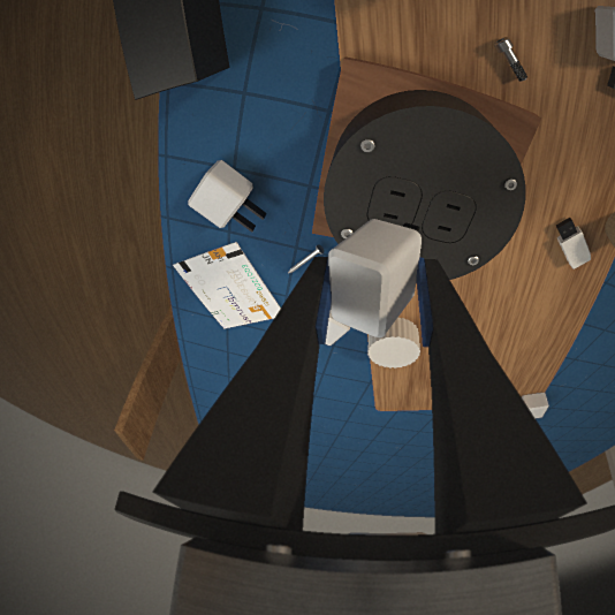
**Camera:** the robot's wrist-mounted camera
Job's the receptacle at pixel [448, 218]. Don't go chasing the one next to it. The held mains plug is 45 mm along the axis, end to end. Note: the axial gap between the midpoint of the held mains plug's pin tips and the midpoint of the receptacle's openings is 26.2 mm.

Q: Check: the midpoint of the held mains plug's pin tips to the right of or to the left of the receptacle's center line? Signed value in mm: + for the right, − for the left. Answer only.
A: -18.4
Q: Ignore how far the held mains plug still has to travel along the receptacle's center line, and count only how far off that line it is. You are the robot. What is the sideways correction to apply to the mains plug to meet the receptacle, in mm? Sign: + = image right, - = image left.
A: +18.4 mm
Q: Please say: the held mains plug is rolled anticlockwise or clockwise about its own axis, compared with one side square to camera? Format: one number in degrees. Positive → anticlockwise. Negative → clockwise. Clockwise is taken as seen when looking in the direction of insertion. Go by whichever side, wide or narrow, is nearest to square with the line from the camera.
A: 32
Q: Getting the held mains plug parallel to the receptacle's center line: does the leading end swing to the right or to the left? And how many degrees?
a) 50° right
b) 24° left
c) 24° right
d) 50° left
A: b
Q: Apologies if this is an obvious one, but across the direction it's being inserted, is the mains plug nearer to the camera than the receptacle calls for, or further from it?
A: nearer
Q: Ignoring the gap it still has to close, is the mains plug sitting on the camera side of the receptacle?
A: Yes
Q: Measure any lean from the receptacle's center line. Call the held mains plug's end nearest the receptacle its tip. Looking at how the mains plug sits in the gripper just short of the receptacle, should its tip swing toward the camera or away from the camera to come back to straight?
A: Its tip should swing 14° toward the camera.
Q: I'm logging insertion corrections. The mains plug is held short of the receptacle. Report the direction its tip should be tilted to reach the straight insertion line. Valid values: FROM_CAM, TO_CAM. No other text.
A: TO_CAM
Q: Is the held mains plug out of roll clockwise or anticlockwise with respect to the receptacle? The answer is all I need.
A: Anticlockwise
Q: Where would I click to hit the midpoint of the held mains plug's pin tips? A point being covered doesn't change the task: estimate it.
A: x=411, y=239
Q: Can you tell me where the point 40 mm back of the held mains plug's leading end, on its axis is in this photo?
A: x=363, y=289
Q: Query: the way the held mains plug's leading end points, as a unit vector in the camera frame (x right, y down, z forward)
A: [0.48, -0.53, 0.70]
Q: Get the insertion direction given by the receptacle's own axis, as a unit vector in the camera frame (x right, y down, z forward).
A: [0.03, -0.69, 0.72]
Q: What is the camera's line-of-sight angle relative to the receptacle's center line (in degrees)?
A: 33°
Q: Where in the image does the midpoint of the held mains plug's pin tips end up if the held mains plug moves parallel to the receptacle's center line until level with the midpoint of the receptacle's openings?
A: x=407, y=207
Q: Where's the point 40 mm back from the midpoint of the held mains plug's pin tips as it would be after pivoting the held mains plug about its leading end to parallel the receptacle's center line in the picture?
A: x=418, y=309
